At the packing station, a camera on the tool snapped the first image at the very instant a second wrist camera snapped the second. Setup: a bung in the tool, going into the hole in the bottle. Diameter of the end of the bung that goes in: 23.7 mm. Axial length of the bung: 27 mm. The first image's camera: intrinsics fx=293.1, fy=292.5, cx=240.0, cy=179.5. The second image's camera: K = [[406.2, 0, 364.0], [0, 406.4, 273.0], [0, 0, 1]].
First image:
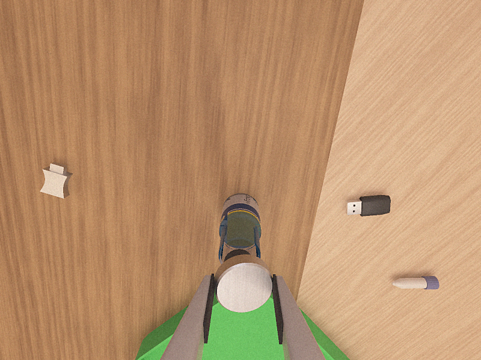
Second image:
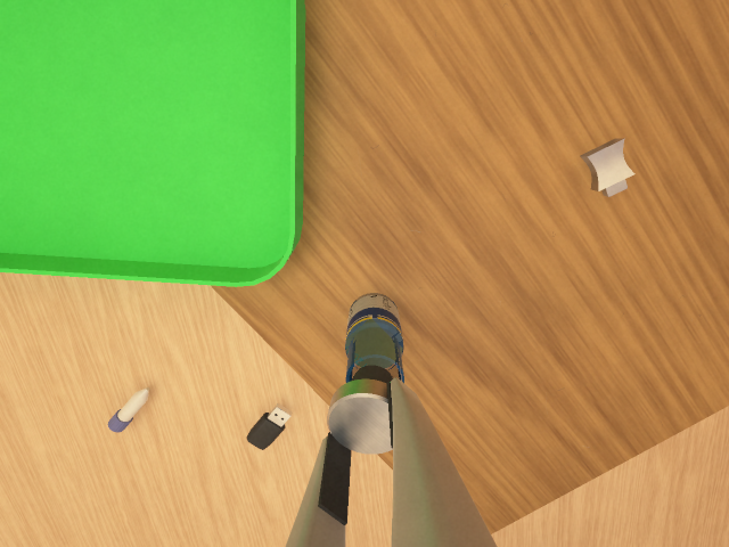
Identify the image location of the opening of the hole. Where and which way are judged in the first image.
[239, 255]
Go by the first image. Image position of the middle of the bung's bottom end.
[238, 261]
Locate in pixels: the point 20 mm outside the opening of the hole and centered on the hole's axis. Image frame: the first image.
[239, 275]
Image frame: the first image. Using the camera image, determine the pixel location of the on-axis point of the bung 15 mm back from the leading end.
[241, 276]
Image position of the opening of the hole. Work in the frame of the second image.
[375, 380]
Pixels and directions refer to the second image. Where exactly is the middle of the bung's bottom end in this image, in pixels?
[373, 381]
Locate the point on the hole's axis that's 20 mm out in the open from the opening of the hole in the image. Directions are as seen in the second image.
[375, 407]
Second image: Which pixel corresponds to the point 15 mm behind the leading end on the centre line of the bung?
[370, 404]
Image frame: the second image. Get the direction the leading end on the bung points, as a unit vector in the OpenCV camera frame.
[0.12, -0.44, 0.89]
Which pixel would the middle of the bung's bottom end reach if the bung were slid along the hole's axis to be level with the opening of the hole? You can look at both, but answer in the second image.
[373, 376]
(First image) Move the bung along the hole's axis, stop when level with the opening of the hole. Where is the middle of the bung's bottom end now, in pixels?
[238, 258]
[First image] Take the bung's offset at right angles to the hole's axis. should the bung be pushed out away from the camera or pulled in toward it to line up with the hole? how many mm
pulled in toward the camera, 2.0 mm
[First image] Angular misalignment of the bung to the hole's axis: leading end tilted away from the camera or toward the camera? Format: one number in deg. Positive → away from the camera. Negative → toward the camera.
1
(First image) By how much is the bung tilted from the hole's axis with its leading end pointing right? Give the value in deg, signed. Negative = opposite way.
-9
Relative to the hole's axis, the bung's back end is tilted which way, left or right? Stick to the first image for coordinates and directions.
right
